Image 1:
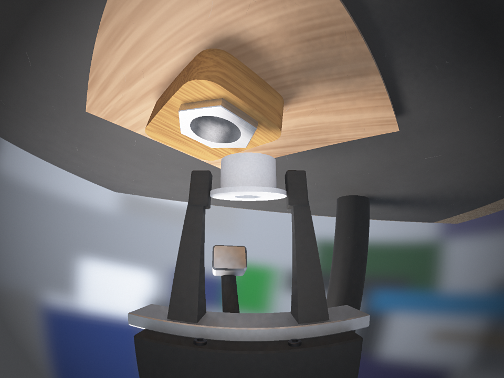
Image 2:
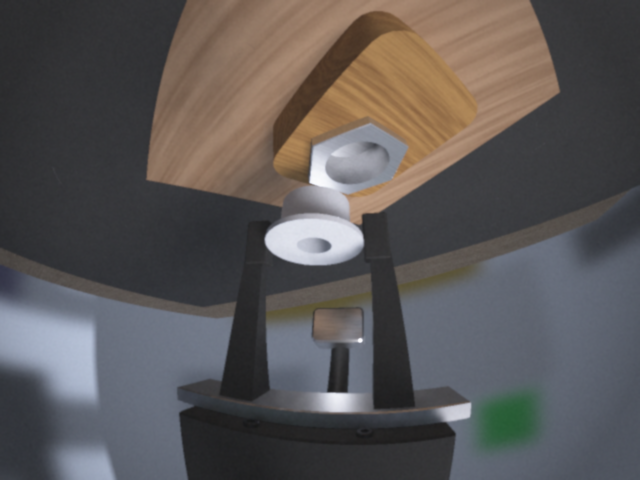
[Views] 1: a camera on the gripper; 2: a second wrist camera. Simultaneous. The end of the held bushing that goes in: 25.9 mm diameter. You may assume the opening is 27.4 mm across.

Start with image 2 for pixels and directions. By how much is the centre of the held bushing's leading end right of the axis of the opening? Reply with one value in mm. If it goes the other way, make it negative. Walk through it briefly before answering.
Leading end at (315, 207), opening at (357, 164)
Gap along the axis ≈ 15.5 mm
Pushed straight in, it lands at (311, 176)
Its miss has a component of 47.7 px left
Scale that way ≈ 2.4 px/mm
Offset = 47.7 / 2.4 = 19.9 mm
Final answer: -19.9

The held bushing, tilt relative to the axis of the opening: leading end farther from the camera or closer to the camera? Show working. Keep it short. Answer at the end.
Leading end at (315, 207)
10 mm back along its center line: (314, 229)
If it were straight, that would be at (319, 230)
The difference has a component of 1.4 px closer to the camera
At about 1.21 px/mm, that's 1.4 / 1.21 = 1.2 mm
Its rear end leans asin(1.2 / 10) = 7° that way, so its leading end points farther from the camera
Final answer: farther

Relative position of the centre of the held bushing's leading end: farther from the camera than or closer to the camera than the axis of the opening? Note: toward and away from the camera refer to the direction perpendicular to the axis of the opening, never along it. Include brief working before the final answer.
Image 2: leading end at (315, 207), opening at (357, 164)
Image 1: leading end at (248, 161), opening at (215, 130)
Let g be the gap along the axis, d the offset away from image 2's camera, and s the offset to the right in image 2
s ≈ -19.9 mm
In image 2 it looks 11.4 mm out along the axis: 0.79 g + 0.61 d + 0.07 s = 11.4
In image 1 it looks 10.1 mm out along the axis: 0.87 g - 0.47 d + 0.14 s = 10.1
Solving: g = 15.4 mm, d = 1.1 mm
Final answer: farther

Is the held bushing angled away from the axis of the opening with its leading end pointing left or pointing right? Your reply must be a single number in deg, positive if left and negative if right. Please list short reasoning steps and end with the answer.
Leading end at (315, 207)
10 mm back along its center line: (314, 229)
If it were straight, that would be at (319, 230)
The difference has a component of 3.8 px left
At about 2.69 px/mm, that's 3.8 / 2.69 = 1.4 mm
Its rear end leans asin(1.4 / 10) = 8° that way, so its leading end points right
Final answer: -8
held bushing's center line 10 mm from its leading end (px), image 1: (248, 182)
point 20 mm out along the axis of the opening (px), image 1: (206, 166)
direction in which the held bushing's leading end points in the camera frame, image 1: [0.00, -0.99, 0.15]
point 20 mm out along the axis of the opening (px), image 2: (368, 205)
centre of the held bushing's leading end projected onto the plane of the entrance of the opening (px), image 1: (253, 133)

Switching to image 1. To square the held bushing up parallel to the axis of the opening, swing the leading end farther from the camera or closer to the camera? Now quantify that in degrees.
5 deg farther
